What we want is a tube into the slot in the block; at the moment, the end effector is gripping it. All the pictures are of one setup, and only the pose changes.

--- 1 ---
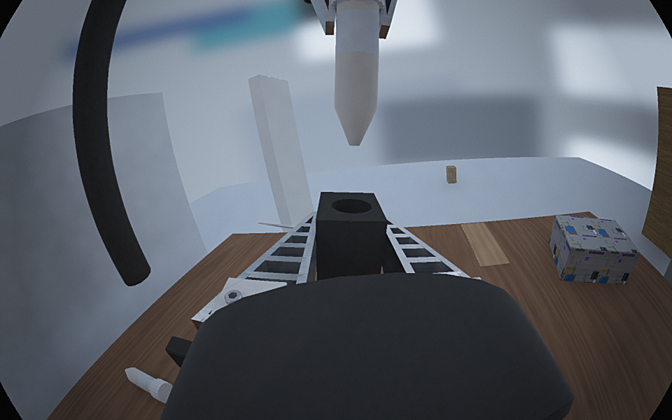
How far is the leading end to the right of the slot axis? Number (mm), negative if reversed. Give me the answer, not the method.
0
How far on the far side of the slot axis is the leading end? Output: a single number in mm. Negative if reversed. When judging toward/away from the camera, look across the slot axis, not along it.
0

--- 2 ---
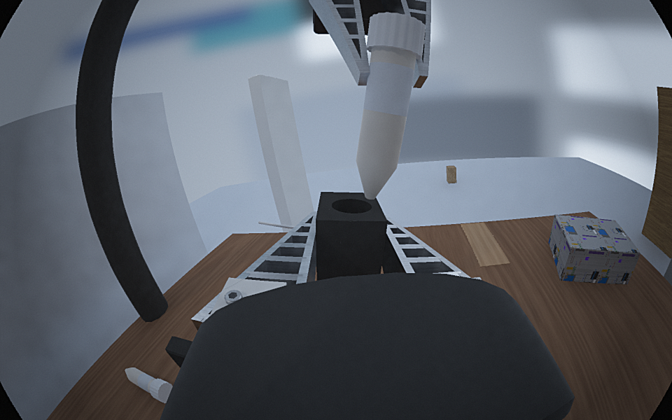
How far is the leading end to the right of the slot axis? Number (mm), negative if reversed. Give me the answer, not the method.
9

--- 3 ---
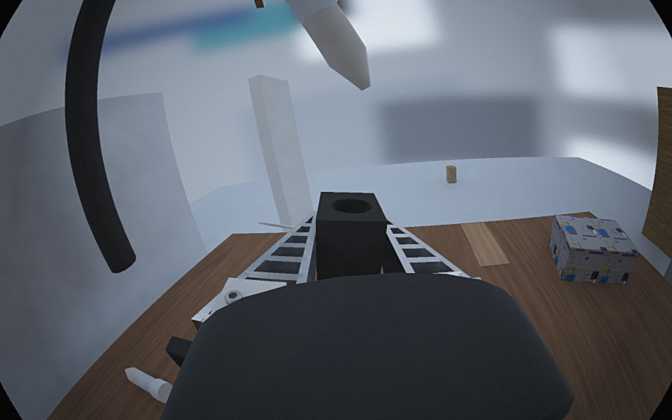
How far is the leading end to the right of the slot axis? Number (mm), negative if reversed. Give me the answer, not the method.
5
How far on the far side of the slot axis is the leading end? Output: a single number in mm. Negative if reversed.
4

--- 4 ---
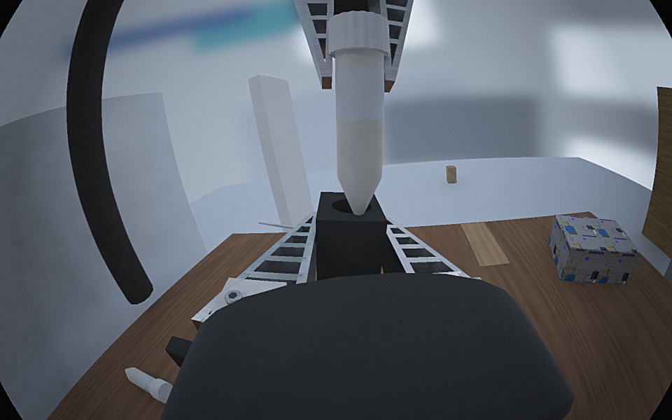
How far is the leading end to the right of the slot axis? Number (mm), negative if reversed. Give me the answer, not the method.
3
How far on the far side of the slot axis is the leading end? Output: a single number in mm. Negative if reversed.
-10

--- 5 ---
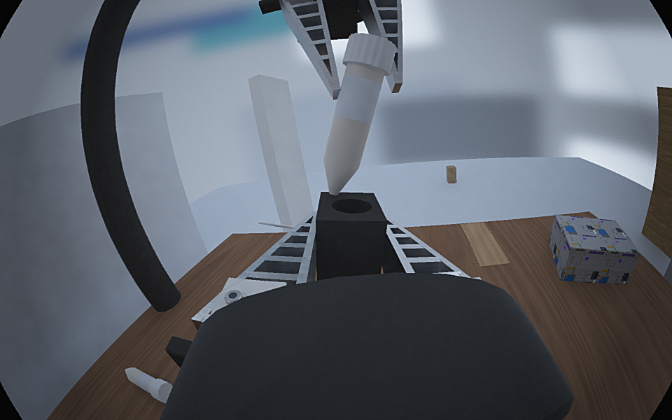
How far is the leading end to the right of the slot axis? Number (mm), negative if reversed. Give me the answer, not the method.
-10
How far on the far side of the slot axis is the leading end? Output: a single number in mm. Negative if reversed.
14

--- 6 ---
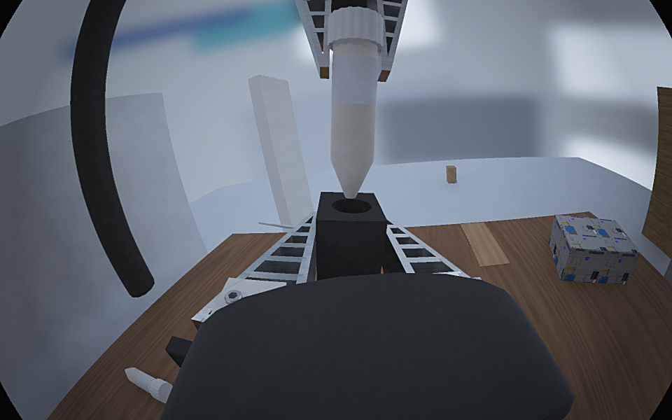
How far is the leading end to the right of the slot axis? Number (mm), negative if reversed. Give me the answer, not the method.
-1
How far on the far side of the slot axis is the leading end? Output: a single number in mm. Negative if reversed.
-5

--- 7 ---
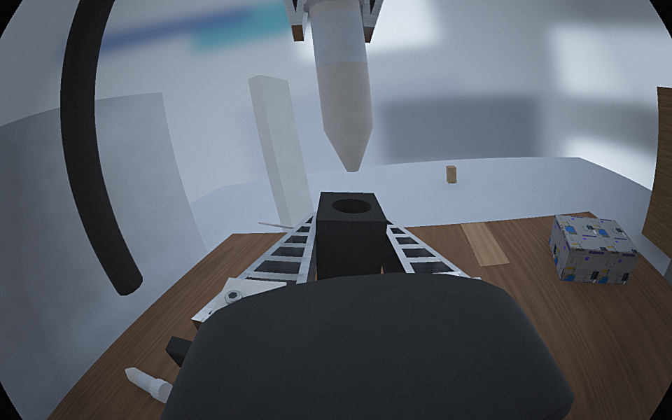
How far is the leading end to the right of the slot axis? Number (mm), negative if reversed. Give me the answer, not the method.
0
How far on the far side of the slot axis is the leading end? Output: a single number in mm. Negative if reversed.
-16

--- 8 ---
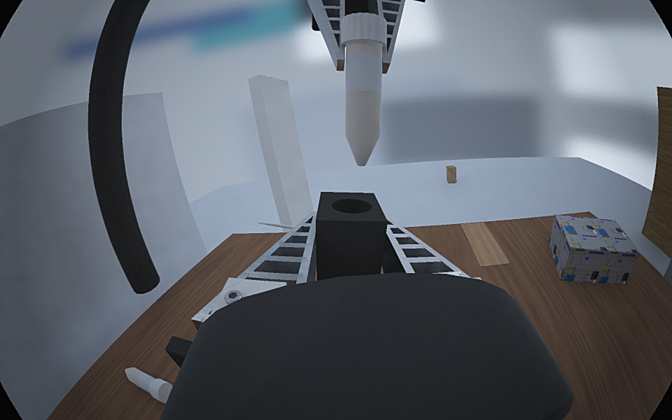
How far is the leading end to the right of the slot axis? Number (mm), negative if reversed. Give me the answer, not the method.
4
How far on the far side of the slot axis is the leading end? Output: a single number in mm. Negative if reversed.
24
